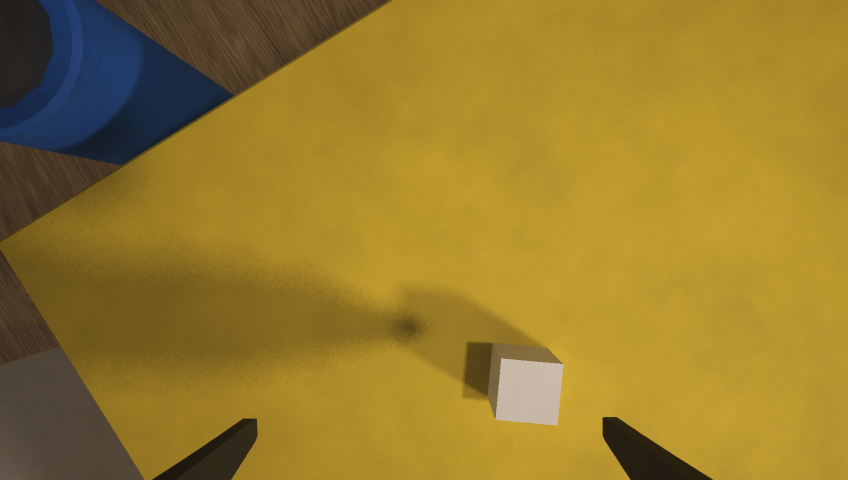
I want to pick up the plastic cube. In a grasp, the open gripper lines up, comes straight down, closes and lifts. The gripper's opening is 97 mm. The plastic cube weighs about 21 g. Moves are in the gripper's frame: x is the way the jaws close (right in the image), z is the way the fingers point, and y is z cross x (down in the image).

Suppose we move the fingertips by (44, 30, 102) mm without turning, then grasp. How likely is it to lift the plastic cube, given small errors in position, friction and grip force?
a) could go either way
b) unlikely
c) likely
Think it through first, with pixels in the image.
Open fingertips: (419, 397) and (612, 396)
Their height above the table: 8 mm
Way in: clear.
The fingers overlap it by 21 mm from their tips.
Width at the pads: 28 mm
Once gripped, the pads press on it head-on.
Weight: about 21 g
Center of mass: (523, 381), 11 mm horizontally from the middle of where it's gripped
The pads can hold that.
Answer: c

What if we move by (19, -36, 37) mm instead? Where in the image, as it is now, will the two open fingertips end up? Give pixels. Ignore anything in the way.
(347, 283) and (617, 281)

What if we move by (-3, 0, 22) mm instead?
(273, 398) and (567, 396)

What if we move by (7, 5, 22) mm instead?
(301, 414) and (597, 413)
